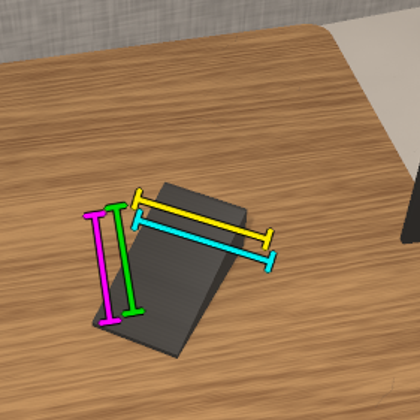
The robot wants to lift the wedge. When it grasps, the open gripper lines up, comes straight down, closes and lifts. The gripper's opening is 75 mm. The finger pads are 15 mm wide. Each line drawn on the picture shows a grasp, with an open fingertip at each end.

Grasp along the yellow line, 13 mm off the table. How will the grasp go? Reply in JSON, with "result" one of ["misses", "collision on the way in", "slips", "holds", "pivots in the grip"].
{"result": "holds"}
